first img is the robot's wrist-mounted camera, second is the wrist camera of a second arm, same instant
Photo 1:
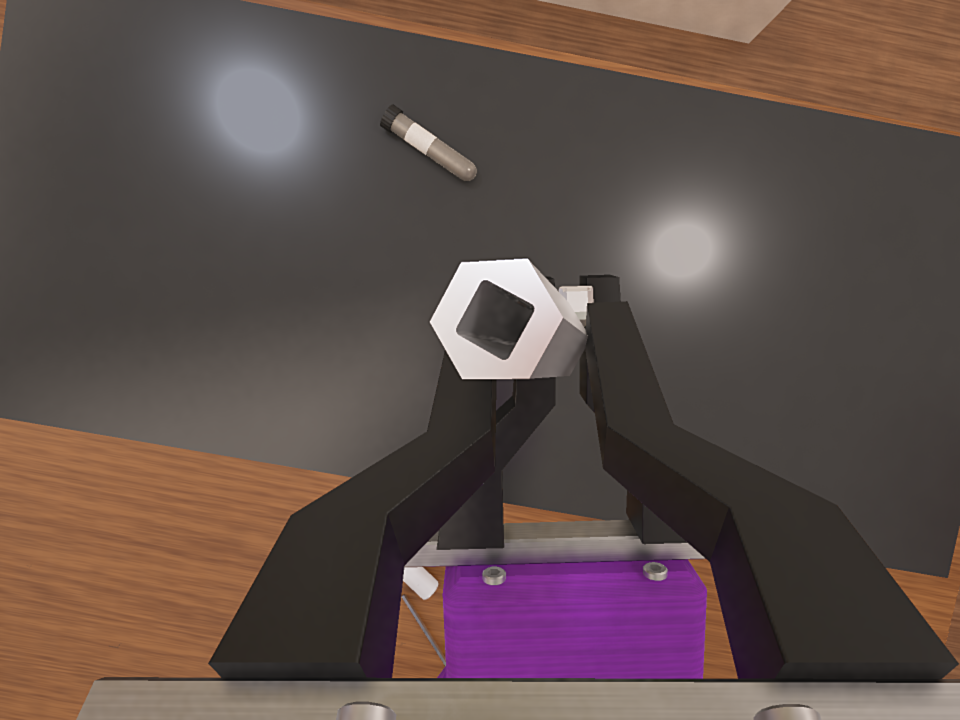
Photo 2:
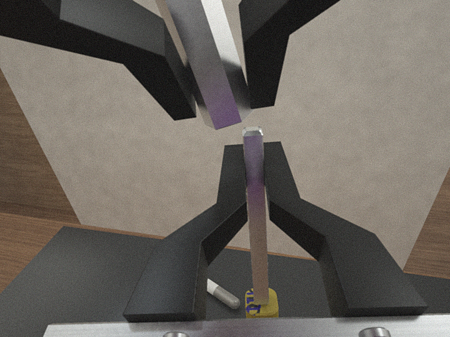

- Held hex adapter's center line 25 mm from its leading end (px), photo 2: (196, 24)
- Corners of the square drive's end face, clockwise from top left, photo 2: (243, 126), (259, 125), (261, 130), (244, 132)
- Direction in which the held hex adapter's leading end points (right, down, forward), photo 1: [0.25, 0.02, 0.97]
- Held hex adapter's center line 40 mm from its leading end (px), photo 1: (498, 321)
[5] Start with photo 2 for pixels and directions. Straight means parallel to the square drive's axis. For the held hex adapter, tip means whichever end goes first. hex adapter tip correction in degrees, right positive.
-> -14
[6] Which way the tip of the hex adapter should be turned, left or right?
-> It should be turned to the left.
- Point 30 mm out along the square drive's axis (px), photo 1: (610, 258)
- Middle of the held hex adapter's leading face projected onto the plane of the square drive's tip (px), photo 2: (231, 138)
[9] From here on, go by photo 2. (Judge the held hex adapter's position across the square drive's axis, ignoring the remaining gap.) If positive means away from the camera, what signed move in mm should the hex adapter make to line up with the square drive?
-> +7.8 mm
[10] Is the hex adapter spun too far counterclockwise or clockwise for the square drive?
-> Clockwise
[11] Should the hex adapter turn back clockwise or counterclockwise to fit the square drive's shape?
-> counterclockwise
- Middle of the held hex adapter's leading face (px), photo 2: (229, 118)
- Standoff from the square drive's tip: 6.1 mm
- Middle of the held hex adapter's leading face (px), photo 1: (548, 339)
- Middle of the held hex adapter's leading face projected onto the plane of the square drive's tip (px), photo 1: (545, 344)
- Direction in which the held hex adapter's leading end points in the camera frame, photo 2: [0.33, 0.82, 0.46]
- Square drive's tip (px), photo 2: (252, 128)
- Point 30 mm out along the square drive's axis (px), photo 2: (246, 22)
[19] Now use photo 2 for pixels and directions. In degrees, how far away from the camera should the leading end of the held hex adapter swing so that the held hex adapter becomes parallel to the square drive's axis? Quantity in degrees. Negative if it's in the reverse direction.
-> -4
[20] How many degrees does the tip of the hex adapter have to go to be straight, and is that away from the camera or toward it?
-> 4°, toward the camera
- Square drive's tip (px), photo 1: (577, 301)
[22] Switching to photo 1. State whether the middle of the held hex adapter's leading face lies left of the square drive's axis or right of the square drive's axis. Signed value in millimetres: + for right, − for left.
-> -6.1
